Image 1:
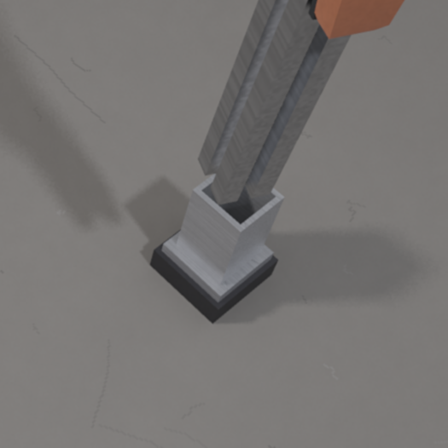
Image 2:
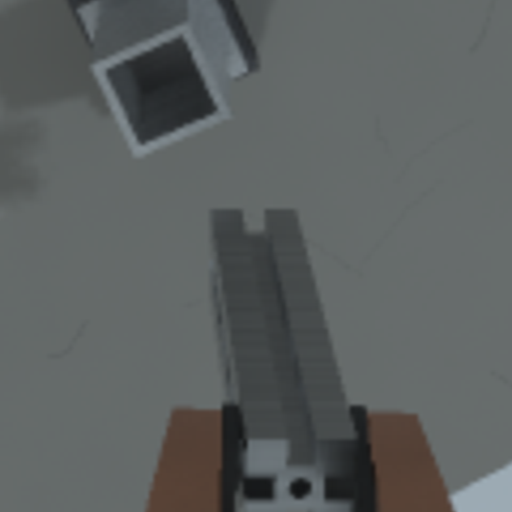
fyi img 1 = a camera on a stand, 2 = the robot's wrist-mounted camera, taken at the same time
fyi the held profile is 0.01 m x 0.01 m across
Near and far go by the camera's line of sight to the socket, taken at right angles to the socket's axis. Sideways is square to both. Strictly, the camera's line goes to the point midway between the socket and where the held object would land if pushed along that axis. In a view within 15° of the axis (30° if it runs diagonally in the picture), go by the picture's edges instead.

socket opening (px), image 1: [238, 193]
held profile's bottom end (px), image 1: [233, 176]
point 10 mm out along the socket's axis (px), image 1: [249, 164]
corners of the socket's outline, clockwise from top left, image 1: [201, 190], [237, 163], [276, 196], [240, 224]
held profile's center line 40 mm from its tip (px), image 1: [301, 22]
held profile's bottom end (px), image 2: [251, 249]
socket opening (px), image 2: [161, 91]
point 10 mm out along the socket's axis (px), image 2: [160, 118]
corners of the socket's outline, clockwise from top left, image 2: [103, 70], [182, 34], [218, 111], [140, 146]
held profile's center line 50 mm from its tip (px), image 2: [291, 444]
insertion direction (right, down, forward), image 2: [0.00, -0.49, 0.87]
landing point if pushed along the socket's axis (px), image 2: [246, 175]
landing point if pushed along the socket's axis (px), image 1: [208, 248]
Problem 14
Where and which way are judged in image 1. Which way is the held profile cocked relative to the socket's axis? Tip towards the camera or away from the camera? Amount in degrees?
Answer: away, 1.2°
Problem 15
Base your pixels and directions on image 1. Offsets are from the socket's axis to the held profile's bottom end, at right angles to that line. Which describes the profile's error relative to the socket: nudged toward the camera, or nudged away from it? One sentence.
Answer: It's nudged toward the camera.
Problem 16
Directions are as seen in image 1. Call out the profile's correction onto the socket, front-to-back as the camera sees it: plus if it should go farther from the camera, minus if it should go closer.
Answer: +15.4 mm
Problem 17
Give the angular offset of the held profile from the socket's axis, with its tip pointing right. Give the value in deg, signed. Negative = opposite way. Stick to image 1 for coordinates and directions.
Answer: -2.7
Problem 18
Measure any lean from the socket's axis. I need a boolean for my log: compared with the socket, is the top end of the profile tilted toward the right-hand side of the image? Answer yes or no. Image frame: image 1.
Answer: yes
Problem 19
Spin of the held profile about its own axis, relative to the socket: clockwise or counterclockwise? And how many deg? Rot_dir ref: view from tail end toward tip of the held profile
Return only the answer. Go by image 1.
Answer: clockwise, 25.1°
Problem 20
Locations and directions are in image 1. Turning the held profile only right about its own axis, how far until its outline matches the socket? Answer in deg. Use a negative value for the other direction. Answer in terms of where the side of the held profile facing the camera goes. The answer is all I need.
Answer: 25.1
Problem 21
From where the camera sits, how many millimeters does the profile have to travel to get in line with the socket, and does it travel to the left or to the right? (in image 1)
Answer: 2.0 mm, to the right
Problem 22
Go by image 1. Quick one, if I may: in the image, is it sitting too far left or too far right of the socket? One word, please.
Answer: left
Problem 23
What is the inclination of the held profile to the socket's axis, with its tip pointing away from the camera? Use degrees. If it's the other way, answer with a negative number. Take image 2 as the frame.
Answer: 1.3
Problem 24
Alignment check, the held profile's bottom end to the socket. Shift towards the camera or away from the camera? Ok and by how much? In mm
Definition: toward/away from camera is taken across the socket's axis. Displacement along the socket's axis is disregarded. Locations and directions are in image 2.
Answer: towards, 11.4 mm
